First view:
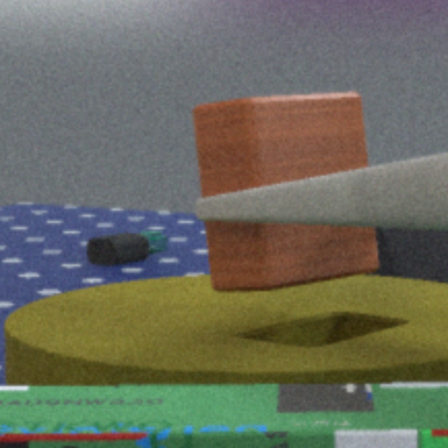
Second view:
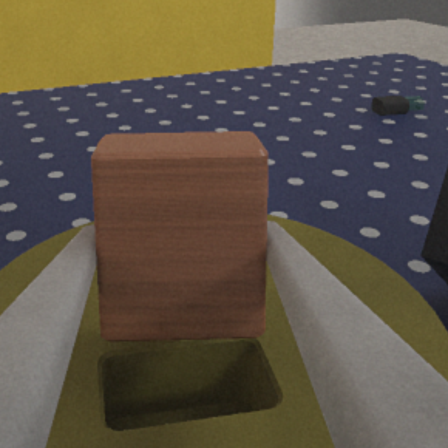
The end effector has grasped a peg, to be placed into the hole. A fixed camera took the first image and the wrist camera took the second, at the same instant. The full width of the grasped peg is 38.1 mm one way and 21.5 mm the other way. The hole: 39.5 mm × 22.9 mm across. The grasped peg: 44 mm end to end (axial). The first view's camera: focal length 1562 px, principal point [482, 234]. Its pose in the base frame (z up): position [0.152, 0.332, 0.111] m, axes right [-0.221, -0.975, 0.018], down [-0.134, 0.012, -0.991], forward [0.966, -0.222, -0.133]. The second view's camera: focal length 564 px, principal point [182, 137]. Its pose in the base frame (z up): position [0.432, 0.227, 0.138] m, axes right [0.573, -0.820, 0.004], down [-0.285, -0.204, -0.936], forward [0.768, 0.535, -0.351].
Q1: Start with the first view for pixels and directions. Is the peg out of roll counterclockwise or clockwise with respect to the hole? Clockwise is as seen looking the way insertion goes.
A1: Clockwise
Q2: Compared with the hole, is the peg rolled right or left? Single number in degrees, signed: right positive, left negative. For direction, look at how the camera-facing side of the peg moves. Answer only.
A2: -9
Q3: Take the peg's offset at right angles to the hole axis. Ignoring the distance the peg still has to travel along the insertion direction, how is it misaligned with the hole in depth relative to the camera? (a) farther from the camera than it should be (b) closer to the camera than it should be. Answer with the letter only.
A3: a
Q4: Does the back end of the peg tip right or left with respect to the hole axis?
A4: Left
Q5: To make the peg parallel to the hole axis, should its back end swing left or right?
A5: Right
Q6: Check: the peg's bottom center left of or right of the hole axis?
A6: Left
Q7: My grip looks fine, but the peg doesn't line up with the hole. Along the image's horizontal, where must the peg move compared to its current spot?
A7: To the right of it.
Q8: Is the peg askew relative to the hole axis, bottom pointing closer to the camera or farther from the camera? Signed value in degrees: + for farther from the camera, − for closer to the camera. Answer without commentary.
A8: -5
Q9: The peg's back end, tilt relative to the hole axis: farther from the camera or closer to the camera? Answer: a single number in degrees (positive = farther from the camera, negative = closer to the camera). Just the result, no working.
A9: 5
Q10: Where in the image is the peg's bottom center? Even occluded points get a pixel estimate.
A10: [297, 282]
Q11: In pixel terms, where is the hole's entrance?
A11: [324, 328]
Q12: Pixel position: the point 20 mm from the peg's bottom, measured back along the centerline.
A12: [288, 199]
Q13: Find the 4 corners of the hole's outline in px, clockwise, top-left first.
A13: [233, 335], [336, 310], [411, 321], [311, 347]
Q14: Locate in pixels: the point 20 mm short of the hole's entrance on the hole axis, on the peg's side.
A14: [325, 245]
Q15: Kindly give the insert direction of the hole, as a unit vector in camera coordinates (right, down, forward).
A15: [-0.02, 0.99, 0.13]
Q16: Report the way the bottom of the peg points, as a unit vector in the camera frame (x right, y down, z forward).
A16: [0.10, 0.99, 0.05]
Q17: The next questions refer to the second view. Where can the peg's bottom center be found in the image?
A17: [182, 318]
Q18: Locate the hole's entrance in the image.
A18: [187, 377]
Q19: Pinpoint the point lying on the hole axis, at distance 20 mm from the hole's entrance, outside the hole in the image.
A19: [187, 307]
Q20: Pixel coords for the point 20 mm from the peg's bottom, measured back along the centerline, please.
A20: [181, 241]
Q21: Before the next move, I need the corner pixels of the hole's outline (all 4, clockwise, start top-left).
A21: [100, 354], [252, 335], [283, 403], [105, 429]
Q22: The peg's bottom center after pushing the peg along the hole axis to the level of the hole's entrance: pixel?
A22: [182, 351]
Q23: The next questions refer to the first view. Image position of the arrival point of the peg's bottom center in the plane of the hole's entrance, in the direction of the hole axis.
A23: [297, 323]
